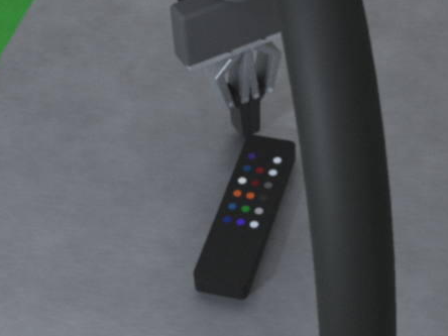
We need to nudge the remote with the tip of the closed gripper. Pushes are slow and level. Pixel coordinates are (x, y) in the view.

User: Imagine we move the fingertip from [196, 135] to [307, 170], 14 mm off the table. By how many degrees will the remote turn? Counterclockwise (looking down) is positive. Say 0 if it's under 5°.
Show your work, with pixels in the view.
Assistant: In the view, it goes mostly right.
The center of mass is at [247, 212].
The push's line passes above the center of mass.
Pushing right, above the center of mass, turns it clockwise.
Answer: -39
